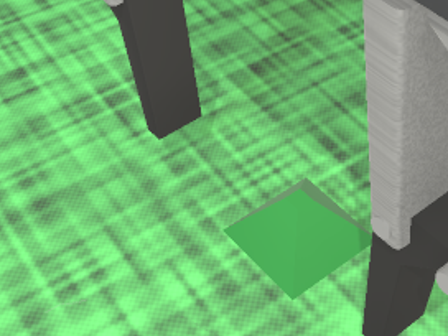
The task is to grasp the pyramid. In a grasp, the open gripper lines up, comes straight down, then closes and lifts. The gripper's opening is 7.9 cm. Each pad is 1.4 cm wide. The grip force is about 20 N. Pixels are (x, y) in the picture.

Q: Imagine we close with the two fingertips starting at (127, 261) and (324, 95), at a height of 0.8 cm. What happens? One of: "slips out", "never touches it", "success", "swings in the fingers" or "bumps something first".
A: never touches it
